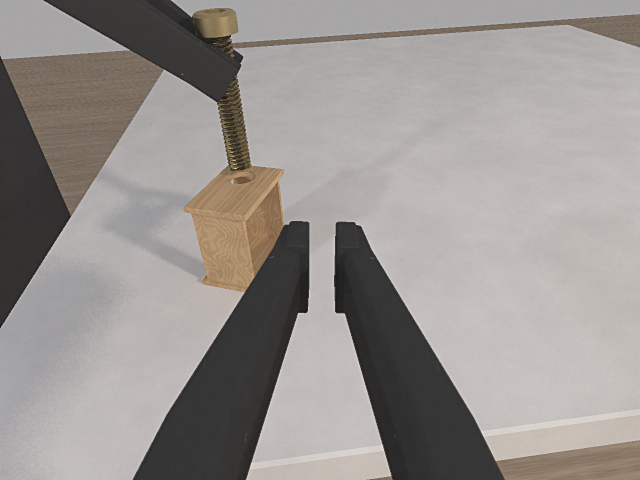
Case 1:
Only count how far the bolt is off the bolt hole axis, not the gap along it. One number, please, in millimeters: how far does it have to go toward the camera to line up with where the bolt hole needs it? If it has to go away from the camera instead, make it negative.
+3.5 mm
